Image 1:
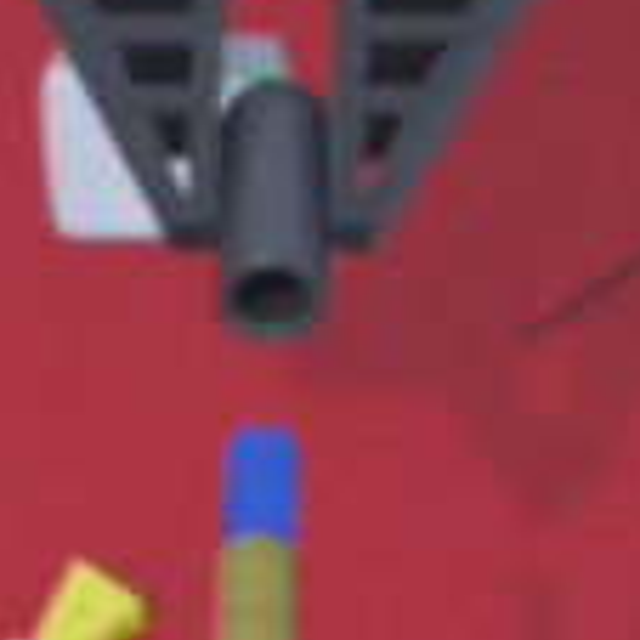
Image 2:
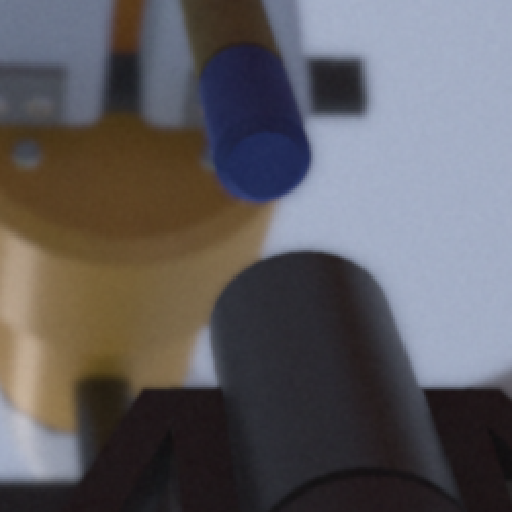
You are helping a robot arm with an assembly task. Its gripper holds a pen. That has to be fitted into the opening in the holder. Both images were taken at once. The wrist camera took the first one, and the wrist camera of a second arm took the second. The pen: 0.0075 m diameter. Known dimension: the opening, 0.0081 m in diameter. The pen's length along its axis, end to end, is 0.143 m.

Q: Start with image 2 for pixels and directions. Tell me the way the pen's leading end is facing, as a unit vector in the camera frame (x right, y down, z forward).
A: [0.00, 0.41, -0.91]

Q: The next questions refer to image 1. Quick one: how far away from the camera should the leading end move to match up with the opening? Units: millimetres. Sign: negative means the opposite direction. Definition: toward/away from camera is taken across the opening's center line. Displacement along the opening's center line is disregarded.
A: -4

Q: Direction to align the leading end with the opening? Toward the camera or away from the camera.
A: Toward

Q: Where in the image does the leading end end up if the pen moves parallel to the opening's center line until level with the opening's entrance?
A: x=262, y=333

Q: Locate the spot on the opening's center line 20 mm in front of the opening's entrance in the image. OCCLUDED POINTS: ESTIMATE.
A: x=265, y=455

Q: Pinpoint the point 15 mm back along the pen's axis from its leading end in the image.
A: x=255, y=561

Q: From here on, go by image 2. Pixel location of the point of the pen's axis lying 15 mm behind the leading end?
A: x=241, y=79

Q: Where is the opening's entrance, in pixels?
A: x=299, y=325

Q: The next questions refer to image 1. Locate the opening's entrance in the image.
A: x=269, y=304

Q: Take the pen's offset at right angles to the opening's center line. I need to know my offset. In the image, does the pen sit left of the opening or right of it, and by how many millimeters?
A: Left of it, 1 mm

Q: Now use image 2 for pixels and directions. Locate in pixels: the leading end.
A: x=265, y=165

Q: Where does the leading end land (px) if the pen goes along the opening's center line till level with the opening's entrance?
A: x=294, y=272

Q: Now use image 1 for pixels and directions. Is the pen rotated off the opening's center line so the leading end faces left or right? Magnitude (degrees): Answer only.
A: 0°

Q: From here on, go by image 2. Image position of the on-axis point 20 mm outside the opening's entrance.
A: x=261, y=181

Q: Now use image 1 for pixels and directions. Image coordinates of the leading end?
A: x=259, y=442

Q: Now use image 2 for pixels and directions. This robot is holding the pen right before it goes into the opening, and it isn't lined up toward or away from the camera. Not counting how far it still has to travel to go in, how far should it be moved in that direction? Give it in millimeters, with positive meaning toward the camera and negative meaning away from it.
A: -4 mm
